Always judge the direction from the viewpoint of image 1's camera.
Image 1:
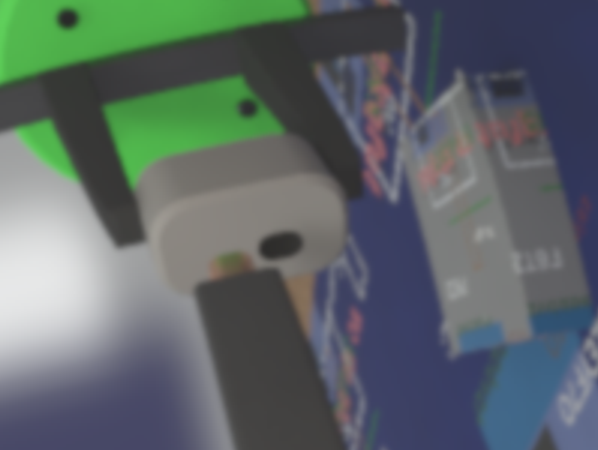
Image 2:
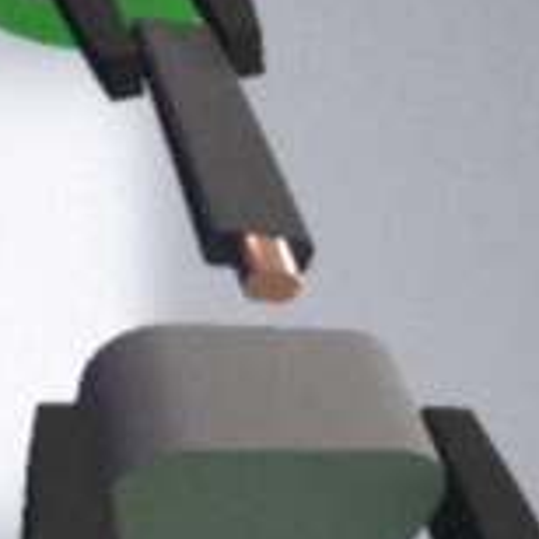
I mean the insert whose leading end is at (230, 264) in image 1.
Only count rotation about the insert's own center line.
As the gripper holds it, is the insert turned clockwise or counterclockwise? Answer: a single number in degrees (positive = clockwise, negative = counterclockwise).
-19
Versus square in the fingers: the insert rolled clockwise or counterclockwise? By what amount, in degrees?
counterclockwise, 19 degrees
